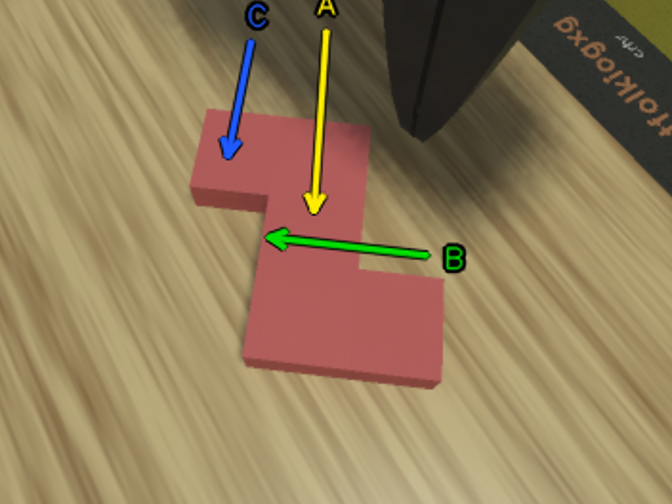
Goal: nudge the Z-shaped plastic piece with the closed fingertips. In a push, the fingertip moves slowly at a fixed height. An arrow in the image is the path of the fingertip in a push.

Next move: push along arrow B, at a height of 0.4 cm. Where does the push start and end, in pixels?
From [426, 255] to [269, 237]

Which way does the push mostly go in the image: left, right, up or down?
left

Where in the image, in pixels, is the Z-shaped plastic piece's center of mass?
[312, 239]

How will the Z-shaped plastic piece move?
It slides along with almost no turn.
